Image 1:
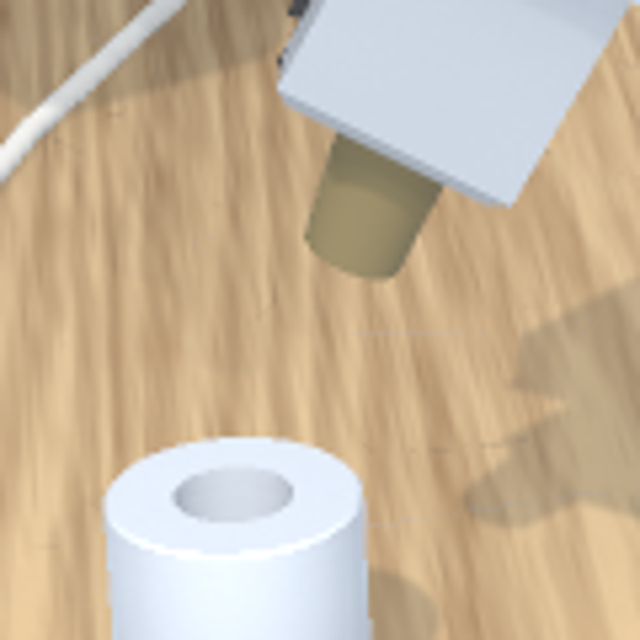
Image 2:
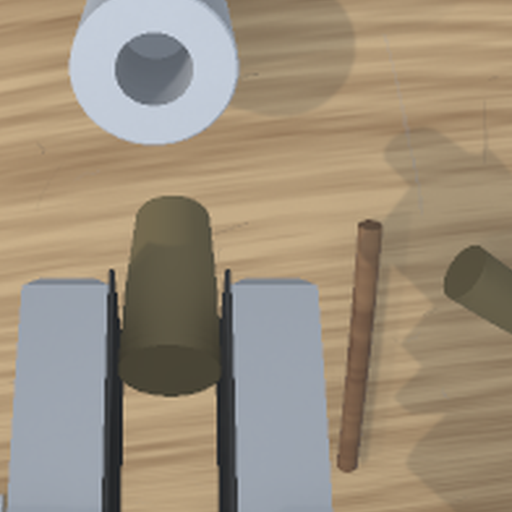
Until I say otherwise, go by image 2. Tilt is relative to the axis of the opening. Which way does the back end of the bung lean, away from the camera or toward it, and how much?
Away from the camera, 22 degrees.

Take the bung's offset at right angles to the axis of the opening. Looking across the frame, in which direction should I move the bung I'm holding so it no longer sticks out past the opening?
To the left.

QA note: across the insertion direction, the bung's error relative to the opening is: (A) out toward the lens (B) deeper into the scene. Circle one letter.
B

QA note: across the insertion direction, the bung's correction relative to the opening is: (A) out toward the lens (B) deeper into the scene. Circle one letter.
A
